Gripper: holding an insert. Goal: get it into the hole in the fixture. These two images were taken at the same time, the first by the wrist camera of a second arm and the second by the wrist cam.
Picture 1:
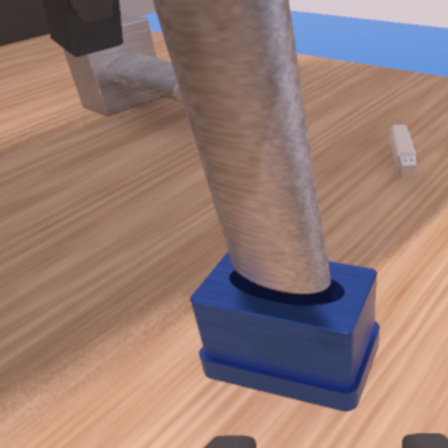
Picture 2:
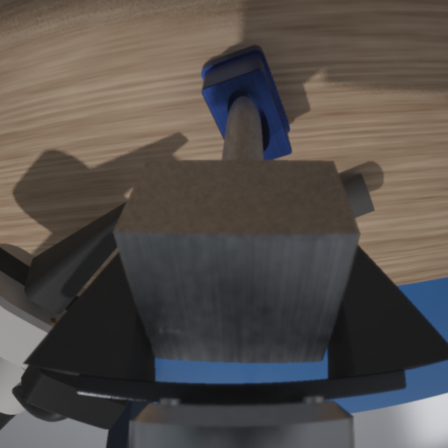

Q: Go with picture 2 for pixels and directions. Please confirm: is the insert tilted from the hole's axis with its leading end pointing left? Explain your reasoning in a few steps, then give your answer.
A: Leading end at (244, 131)
50 mm back along its center line: (242, 187)
If it were straight, that would be at (247, 197)
The difference has a component of 4.4 px left
At about 2.63 px/mm, that's 4.4 / 2.63 = 1.7 mm
Its rear end leans asin(1.7 / 50) = 2° that way, so its leading end points right
Final answer: No
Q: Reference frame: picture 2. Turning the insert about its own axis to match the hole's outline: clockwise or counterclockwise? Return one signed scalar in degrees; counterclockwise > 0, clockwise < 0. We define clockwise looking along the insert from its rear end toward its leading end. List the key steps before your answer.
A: Across its leading end, its midline runs from (228, 131) to (259, 131)
Matched to the hole, that would run from (229, 136) to (258, 126)
So it's rolled about 20° clockwise
Final answer: +20
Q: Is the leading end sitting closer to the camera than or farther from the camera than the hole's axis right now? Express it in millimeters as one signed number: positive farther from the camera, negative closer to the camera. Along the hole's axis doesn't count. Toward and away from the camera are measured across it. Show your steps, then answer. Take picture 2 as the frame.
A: Picture 2: leading end at (244, 131), hole at (249, 123)
Picture 1: leading end at (279, 271), hole at (285, 284)
Let g be the gap along the axis, d the offset away from picture 2's camera, and s the offset to the right in picture 2
s ≈ -3.0 mm
In picture 2 it looks 3.9 mm out along the axis: 0.49 g + 0.87 d + 0.01 s = 3.9
In picture 1 it looks 3.9 mm out along the axis: 0.79 g - 0.41 d + 0.45 s = 3.9
Solving: g = 7.0 mm, d = 0.6 mm
Final answer: +0.6
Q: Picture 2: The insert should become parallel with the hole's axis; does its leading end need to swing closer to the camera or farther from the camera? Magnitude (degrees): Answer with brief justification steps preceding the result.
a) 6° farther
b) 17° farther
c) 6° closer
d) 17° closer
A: Leading end at (244, 131)
50 mm back along its center line: (242, 187)
If it were straight, that would be at (247, 197)
The difference has a component of 10.2 px closer to the camera
At about 2.02 px/mm, that's 10.2 / 2.02 = 5.0 mm
Its rear end leans asin(5.0 / 50) = 6° that way, so its leading end points farther from the camera
Final answer: c
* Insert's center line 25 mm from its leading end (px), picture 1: (261, 195)
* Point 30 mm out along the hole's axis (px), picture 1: (276, 197)
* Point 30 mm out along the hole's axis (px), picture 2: (252, 156)
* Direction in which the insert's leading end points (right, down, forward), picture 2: [0.05, -0.57, 0.82]
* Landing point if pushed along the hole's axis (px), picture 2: (243, 124)
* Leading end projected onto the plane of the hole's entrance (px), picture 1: (281, 289)
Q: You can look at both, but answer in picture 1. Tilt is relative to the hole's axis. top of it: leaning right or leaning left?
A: left
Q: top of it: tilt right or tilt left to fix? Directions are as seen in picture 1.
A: right
